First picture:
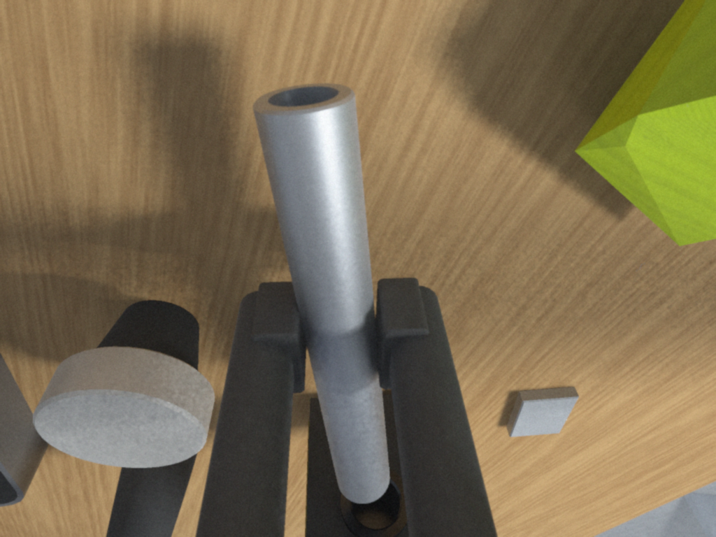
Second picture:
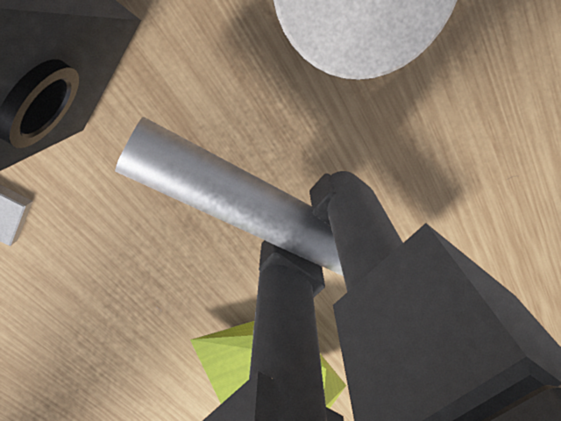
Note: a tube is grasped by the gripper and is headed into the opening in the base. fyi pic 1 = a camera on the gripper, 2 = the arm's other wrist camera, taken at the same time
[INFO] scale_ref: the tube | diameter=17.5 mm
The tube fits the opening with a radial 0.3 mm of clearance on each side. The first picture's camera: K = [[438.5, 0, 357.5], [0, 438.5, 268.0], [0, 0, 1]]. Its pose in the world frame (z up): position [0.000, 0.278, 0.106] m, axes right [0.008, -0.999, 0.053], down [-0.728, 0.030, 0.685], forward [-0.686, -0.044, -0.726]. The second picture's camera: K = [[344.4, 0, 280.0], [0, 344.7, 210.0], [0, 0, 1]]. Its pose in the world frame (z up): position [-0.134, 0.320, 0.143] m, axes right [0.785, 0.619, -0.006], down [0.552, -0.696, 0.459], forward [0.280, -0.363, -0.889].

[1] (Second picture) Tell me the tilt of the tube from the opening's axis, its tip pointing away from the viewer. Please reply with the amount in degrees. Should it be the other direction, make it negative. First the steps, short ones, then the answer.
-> Tip at (129, 143)
50 mm back along its center line: (276, 216)
If it were straight, that would be at (269, 237)
The difference has a component of 3.2 px away from the viewer
At about 0.89 px/mm, that's 3.2 / 0.89 = 3.6 mm
Its rear end leans asin(3.6 / 50) = 4° that way, so its tip points toward the viewer
=> -4

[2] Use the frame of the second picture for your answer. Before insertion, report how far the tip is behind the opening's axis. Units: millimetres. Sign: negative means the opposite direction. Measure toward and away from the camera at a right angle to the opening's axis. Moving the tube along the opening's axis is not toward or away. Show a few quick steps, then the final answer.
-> The second picture: tip at (129, 143), opening at (47, 108)
The first picture: tip at (363, 476), opening at (375, 500)
Let g be the gap along the axis, d the offset away from the second picture's camera, and s the offset downward in the second picture
s ≈ -4.4 mm
In the second picture it looks 20.0 mm out along the axis: 0.94 g + 0.33 d + 0.01 s = 20.0
In the first picture it looks 6.5 mm out along the axis: 0.32 g + 0.9 d - 0.29 s = 6.5
Solving: g = 22.0 mm, d = -2.0 mm
=> -2.0

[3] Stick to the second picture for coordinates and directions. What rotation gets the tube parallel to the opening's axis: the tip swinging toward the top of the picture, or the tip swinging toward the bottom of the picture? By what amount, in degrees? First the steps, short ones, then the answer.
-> Tip at (129, 143)
50 mm back along its center line: (276, 216)
If it were straight, that would be at (269, 237)
The difference has a component of 21.7 px toward the top of the picture
At about 3.03 px/mm, that's 21.7 / 3.03 = 7.2 mm
Its rear end leans asin(7.2 / 50) = 8° that way, so its tip points toward the bottom of the picture
=> Up, 8 degrees
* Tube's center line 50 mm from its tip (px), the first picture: (347, 377)
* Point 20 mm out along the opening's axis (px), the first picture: (377, 479)
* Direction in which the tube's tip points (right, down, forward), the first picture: [0.09, 0.81, 0.59]
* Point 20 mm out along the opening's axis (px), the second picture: (115, 153)
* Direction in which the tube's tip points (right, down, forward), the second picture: [-0.83, -0.42, -0.36]
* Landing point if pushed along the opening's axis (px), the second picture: (54, 93)
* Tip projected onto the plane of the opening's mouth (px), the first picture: (362, 500)
